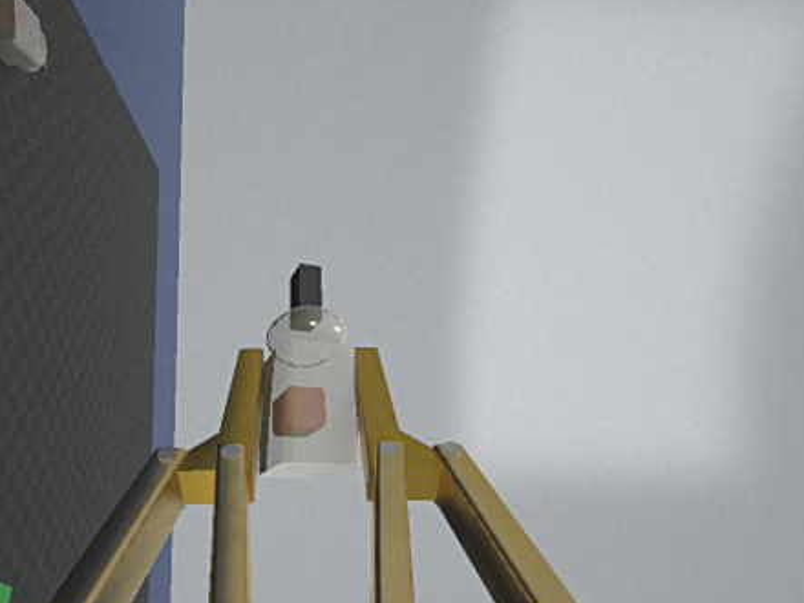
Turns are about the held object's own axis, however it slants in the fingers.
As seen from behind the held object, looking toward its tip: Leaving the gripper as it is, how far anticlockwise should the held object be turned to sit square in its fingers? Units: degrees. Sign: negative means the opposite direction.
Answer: 19
